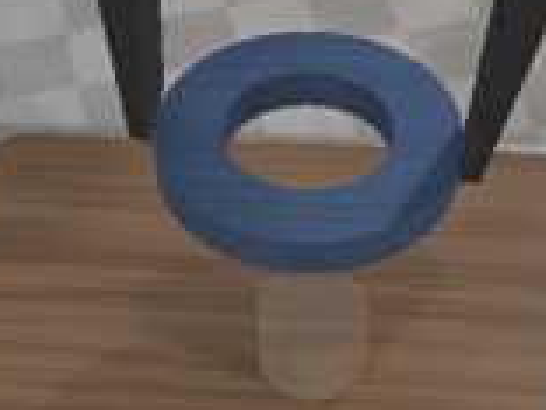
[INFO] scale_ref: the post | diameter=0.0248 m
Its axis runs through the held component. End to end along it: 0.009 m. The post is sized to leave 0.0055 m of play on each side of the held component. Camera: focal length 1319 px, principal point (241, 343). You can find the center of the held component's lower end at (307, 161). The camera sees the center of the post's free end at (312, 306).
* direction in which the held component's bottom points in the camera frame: [0.02, 0.63, 0.78]
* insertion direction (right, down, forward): [0.04, 0.60, 0.80]
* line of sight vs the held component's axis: 47 degrees
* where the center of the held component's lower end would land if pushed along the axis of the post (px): (307, 255)
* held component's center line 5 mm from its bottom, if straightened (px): (307, 144)
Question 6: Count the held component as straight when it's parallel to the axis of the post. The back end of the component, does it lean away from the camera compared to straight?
Yes
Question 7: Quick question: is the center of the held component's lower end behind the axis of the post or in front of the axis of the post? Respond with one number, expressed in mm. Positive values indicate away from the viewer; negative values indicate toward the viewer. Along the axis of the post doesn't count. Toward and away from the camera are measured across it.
+15
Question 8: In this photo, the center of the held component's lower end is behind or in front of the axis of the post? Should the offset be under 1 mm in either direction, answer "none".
behind
